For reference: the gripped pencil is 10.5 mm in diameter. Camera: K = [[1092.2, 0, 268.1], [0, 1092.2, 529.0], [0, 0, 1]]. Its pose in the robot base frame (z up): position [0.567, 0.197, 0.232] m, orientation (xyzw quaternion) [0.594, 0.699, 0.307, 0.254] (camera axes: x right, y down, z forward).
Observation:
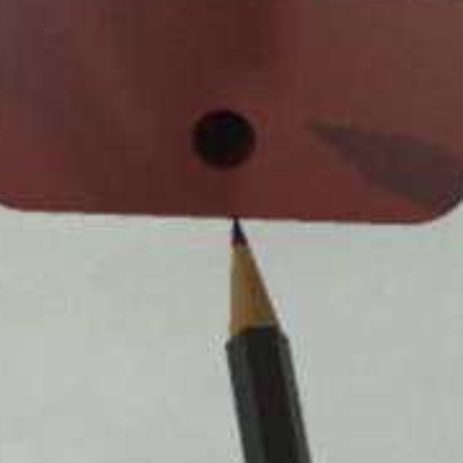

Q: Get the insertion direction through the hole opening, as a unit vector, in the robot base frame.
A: [0.00, 0.00, -1.00]
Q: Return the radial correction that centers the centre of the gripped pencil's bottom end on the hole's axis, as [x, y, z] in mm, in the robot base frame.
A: [-0.5, -2.5, 0.0]
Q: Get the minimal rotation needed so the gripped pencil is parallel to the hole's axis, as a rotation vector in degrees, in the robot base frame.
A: [13, -24, 0]
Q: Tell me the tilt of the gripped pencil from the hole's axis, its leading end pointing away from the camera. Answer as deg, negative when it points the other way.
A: -25.2
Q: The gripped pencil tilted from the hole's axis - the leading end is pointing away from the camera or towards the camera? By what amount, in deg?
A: Towards, 25.2 degrees
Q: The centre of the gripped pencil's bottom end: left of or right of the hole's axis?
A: Right
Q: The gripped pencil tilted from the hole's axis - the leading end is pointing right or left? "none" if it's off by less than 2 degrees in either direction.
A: Left
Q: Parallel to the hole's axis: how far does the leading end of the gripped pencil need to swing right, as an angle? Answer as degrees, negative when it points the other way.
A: 10.1
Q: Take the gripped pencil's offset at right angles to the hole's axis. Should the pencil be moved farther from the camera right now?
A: No
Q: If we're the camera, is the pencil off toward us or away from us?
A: away from us
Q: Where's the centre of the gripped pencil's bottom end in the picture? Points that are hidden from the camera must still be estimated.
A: (235, 219)
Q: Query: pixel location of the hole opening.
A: (223, 141)
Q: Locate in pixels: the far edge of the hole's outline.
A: (223, 168)
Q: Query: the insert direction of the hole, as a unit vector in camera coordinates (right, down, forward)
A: [-0.01, -0.73, 0.68]
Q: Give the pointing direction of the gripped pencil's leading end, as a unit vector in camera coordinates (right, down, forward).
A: [-0.16, -0.94, 0.30]
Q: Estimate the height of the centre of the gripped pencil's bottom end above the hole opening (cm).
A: 2.54 cm
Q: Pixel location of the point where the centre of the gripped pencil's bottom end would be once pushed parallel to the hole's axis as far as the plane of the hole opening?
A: (237, 145)
